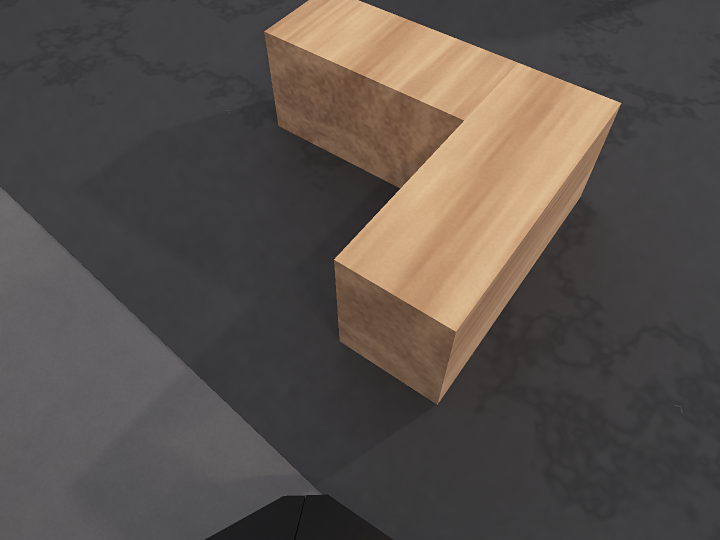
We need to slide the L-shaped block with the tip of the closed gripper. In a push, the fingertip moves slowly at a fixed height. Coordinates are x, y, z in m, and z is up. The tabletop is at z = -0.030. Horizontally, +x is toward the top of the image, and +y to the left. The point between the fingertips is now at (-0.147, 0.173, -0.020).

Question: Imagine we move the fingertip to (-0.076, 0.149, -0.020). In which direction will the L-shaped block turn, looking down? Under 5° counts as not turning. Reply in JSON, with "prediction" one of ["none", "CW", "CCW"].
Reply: {"prediction": "none"}

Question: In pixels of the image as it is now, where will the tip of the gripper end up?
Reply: (415, 236)

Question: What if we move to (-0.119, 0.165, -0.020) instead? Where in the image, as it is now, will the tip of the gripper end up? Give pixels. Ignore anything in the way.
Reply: (351, 392)

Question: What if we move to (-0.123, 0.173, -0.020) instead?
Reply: (313, 408)

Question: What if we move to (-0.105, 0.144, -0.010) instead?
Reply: (445, 310)
